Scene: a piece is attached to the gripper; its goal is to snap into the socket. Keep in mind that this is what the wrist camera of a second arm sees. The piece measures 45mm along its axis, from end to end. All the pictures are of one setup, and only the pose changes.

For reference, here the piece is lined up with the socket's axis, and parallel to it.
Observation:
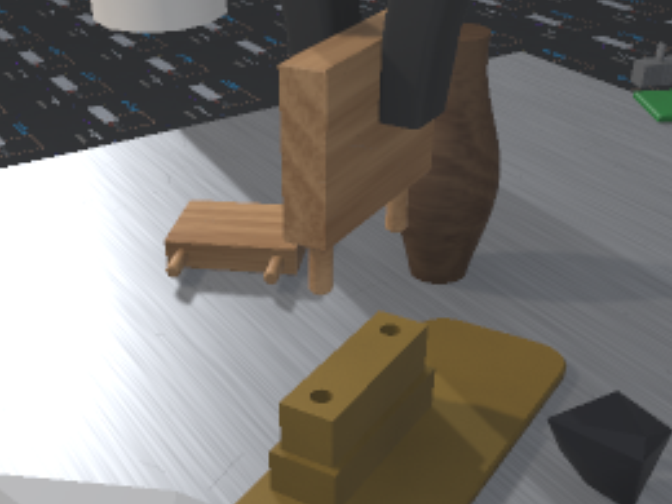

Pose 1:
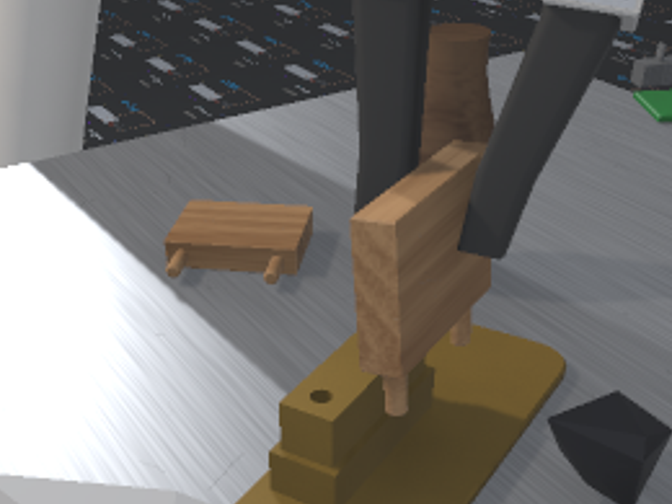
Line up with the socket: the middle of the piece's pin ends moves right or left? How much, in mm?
left, 17 mm
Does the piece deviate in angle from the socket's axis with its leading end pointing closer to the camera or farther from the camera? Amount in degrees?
closer, 3°
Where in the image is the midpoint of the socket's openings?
(357, 361)
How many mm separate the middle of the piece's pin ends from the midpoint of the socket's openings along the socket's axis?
0 mm

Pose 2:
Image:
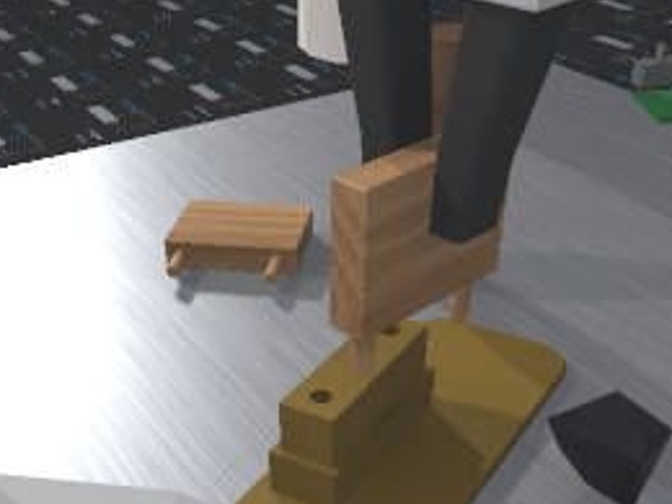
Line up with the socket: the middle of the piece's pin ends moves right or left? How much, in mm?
left, 13 mm
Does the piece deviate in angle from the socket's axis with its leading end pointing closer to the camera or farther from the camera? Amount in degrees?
0°
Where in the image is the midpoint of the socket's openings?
(357, 361)
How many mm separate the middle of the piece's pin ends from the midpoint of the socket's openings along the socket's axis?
3 mm

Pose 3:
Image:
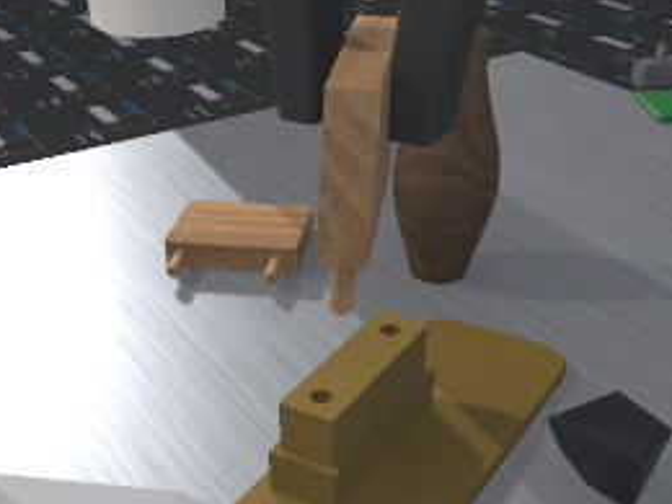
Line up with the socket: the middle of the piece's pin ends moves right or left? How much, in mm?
right, 2 mm
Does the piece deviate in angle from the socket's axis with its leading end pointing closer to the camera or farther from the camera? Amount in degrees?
0°
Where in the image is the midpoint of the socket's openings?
(357, 361)
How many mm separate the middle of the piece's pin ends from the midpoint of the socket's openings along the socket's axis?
25 mm
